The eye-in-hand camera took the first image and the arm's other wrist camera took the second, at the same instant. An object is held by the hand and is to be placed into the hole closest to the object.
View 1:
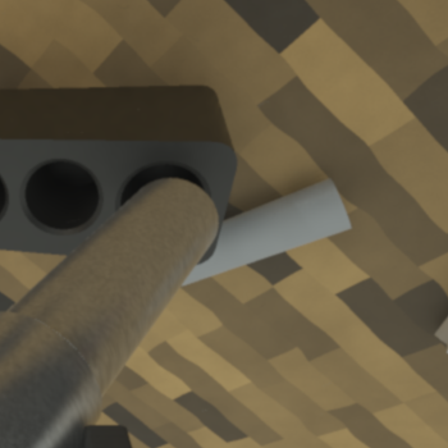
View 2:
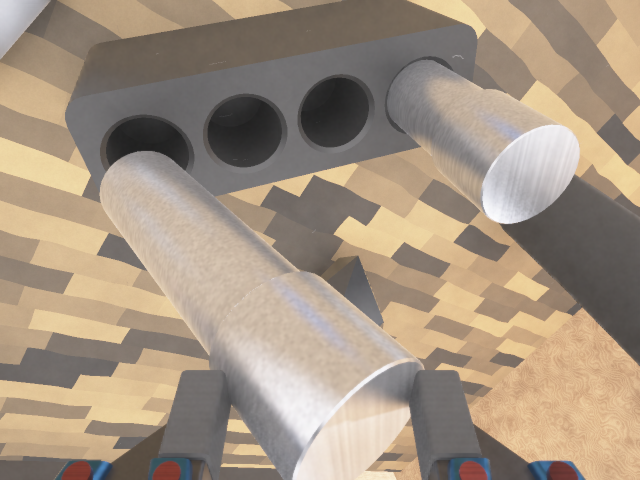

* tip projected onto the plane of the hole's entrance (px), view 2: (142, 167)
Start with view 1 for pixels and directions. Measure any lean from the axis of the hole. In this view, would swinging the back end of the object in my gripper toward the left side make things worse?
Yes
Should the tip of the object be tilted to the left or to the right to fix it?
The tip should be tilted to the left.
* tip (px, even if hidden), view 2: (142, 188)
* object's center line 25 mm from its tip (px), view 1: (145, 249)
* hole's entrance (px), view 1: (161, 204)
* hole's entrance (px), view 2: (148, 157)
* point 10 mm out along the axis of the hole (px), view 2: (148, 168)
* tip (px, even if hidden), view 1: (173, 218)
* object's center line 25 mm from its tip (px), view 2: (168, 217)
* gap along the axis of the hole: 17.7 mm
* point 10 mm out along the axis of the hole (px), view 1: (161, 216)
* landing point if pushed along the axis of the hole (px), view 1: (172, 196)
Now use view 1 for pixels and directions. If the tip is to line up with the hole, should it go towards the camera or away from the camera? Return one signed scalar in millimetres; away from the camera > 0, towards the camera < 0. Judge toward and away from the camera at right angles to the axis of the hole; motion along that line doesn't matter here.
3.1
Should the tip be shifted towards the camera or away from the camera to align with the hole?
away
